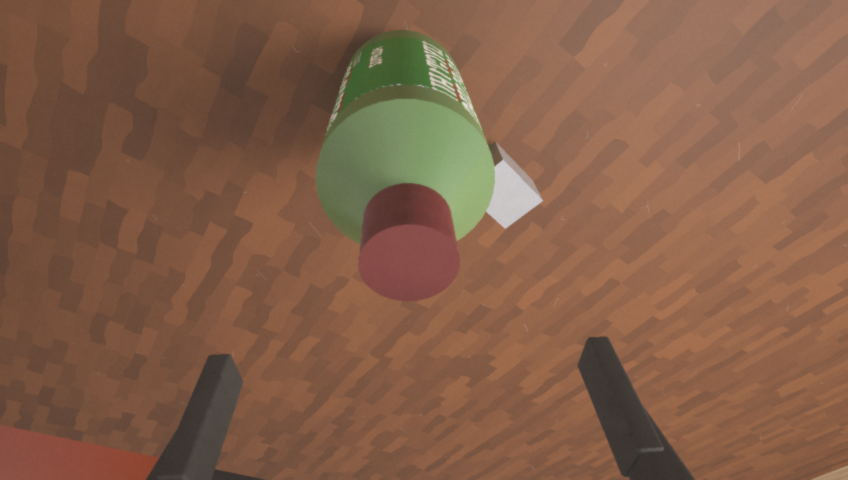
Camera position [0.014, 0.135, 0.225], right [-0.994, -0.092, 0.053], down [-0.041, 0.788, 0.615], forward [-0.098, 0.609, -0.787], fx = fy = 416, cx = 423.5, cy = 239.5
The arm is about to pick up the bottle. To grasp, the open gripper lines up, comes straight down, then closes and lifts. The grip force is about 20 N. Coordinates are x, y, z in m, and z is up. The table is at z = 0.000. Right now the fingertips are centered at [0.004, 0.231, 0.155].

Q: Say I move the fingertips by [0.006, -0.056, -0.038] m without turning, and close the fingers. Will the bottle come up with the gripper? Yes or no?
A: No

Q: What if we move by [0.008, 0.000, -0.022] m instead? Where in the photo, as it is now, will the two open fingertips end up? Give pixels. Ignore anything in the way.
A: [231, 306] and [532, 294]

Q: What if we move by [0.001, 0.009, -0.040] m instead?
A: [273, 287] and [532, 276]

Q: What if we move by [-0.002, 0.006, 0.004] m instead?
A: [245, 393] and [585, 376]

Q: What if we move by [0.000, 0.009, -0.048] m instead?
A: [280, 273] and [529, 263]

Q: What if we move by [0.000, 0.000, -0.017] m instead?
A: [255, 318] and [561, 305]

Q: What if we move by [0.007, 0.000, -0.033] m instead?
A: [246, 281] and [527, 270]

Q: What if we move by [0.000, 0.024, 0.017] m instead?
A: [235, 472] and [574, 452]
